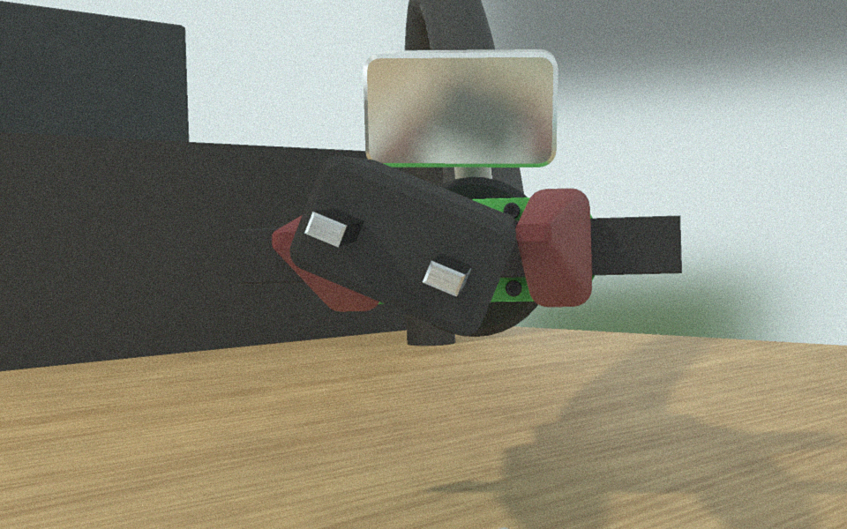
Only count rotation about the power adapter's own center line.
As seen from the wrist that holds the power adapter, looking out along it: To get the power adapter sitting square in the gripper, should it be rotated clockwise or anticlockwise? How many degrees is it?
clockwise, 24.1 degrees

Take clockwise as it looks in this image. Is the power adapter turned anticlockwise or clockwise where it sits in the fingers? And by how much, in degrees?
clockwise, 24.1 degrees

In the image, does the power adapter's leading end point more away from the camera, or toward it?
toward

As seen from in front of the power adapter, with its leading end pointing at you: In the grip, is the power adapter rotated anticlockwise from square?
no
